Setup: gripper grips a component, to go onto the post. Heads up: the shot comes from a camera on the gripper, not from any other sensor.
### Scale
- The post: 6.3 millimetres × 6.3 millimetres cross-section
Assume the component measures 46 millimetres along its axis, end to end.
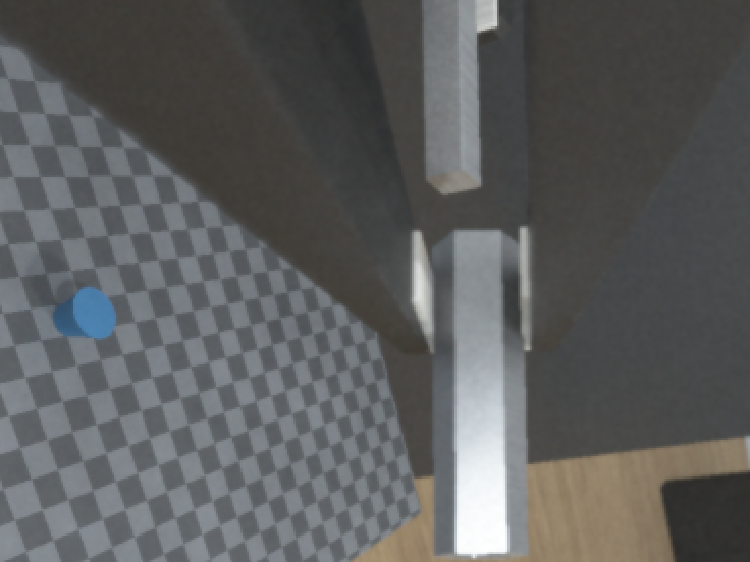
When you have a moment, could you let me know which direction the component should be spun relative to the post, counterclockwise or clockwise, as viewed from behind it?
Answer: Clockwise
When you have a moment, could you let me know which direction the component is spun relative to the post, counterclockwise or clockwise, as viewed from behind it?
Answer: Counterclockwise
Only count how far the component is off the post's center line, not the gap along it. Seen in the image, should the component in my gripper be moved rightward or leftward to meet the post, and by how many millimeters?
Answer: Leftward, 3 mm
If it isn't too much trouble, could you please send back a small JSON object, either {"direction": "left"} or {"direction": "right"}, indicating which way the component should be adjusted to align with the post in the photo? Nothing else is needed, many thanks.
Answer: {"direction": "left"}
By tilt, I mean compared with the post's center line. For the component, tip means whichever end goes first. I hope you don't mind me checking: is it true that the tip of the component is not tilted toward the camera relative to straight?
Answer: Yes
